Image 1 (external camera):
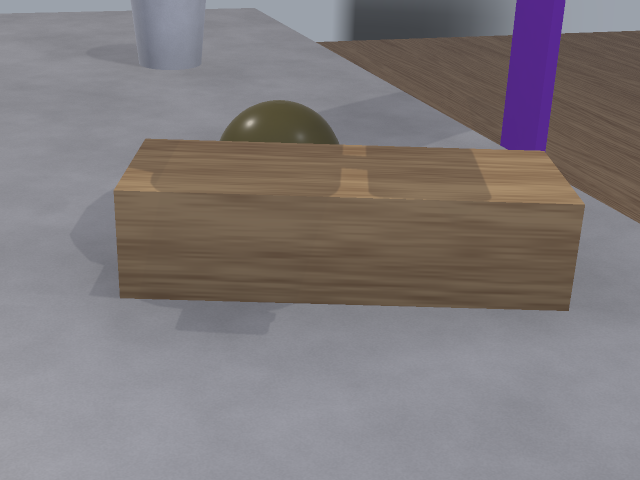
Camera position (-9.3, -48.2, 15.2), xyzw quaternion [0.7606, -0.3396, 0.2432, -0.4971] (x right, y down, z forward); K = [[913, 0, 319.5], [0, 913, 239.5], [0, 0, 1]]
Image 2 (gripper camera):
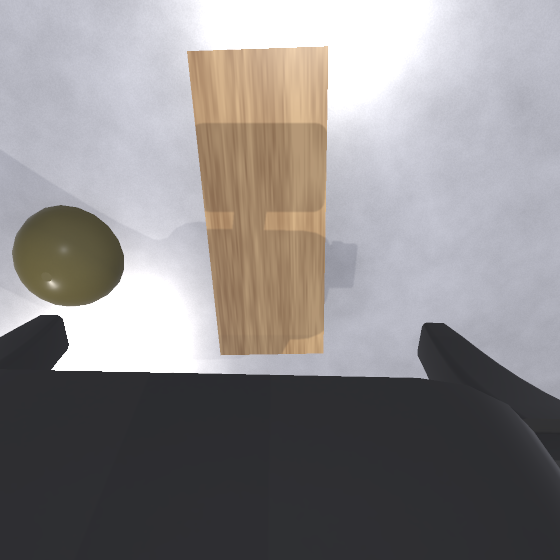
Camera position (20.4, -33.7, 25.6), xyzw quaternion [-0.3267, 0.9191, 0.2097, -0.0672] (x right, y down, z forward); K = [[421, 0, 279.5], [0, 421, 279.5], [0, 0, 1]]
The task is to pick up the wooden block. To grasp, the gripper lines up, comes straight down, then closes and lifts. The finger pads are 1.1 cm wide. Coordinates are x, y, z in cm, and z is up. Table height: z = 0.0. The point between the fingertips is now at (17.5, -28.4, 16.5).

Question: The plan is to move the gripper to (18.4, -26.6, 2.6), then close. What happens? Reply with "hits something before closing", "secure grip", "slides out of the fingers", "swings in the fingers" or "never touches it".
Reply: hits something before closing
